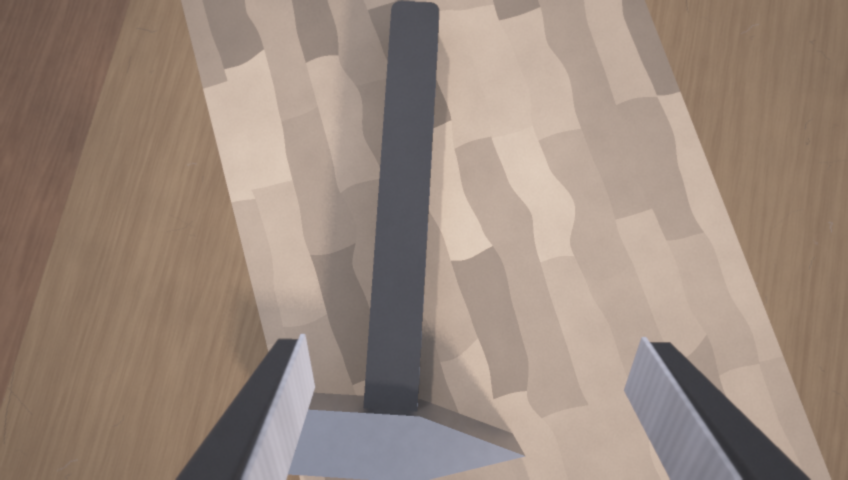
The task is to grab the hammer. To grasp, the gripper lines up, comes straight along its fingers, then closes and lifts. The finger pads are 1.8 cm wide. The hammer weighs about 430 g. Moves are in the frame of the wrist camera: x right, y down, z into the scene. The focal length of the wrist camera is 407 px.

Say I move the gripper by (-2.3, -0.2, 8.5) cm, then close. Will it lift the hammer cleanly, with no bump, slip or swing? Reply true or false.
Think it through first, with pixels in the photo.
Open fingertips: (312, 300) and (484, 301)
Their height above the table: 1.2 cm
Way in: clear.
The fingers overlap it by 1.5 cm from their tips.
Width at the pads: 2.3 cm
Once gripped, the pads press on it head-on.
Weight: about 430 g
Center of mass: (384, 407)
The pads can hold that.
Answer: true
